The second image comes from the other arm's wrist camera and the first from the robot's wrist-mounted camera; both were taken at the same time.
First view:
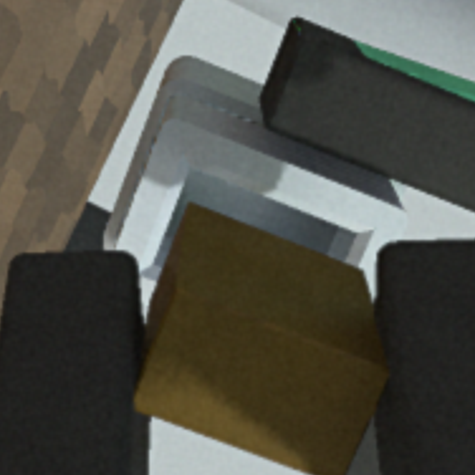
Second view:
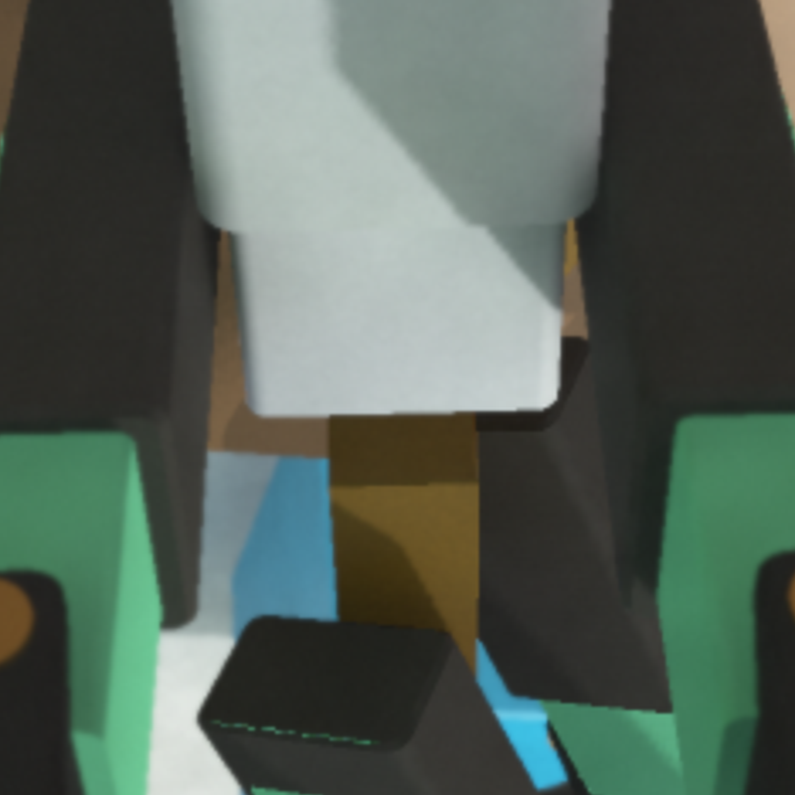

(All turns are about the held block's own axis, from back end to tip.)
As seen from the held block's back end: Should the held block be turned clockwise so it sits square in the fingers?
No
